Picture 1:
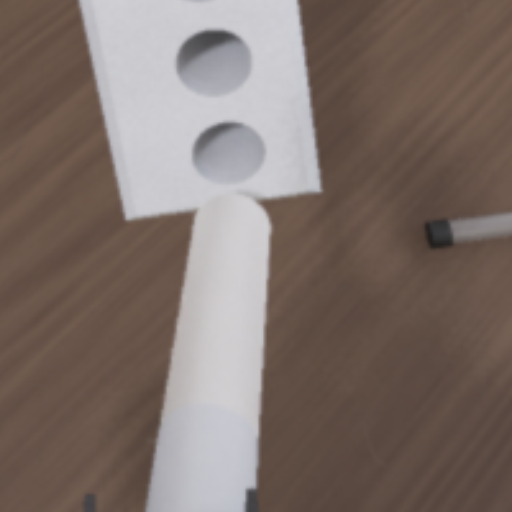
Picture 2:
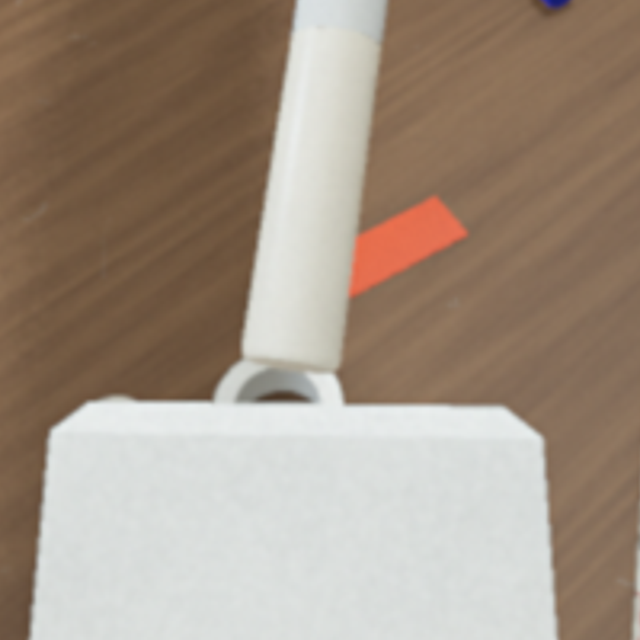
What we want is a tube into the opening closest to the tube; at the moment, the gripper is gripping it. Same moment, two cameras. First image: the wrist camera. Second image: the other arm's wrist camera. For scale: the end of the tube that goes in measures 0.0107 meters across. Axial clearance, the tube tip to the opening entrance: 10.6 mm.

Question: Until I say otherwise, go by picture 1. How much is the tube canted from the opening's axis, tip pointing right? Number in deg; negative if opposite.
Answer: +8
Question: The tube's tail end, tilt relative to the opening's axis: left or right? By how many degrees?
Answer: Left, 8 degrees
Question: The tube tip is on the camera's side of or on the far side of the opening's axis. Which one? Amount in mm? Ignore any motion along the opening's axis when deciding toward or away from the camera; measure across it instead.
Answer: Far side, 4 mm
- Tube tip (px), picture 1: (232, 221)
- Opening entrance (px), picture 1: (228, 153)
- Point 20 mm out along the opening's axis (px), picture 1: (238, 240)
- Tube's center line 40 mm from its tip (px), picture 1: (205, 459)
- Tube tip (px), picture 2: (289, 365)
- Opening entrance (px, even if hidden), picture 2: (280, 467)
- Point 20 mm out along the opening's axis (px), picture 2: (283, 269)
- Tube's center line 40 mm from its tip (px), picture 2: (338, 26)
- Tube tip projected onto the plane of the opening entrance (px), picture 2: (288, 470)
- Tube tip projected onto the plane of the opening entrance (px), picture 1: (227, 177)
